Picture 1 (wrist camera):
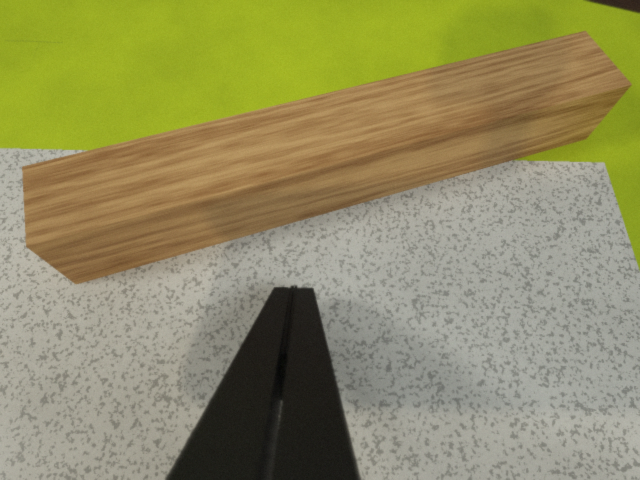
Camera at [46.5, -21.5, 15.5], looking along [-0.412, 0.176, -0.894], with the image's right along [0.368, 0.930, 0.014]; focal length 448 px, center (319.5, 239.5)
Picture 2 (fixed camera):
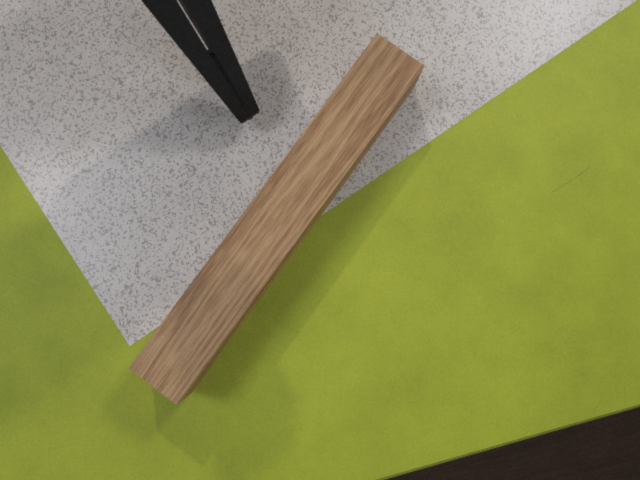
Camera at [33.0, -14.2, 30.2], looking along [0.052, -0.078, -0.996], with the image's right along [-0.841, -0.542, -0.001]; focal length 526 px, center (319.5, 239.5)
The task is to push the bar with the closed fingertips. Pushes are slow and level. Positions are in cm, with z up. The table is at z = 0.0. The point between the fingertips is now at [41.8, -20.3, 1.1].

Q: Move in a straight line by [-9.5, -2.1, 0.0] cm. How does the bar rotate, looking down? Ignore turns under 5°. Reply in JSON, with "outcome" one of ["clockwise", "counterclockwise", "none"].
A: {"outcome": "clockwise"}
